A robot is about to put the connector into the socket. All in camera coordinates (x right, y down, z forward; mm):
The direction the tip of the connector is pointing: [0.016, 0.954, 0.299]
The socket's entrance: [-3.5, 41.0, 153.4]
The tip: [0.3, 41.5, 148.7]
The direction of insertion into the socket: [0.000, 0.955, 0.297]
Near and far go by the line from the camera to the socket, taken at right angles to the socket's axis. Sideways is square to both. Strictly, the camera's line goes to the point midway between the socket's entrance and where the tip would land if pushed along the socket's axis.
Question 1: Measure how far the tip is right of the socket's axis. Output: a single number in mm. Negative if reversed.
+3.7
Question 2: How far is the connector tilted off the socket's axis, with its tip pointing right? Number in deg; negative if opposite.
+1
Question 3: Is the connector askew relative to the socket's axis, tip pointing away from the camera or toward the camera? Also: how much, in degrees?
0°
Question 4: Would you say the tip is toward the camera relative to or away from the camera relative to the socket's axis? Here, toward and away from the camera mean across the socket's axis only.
Toward
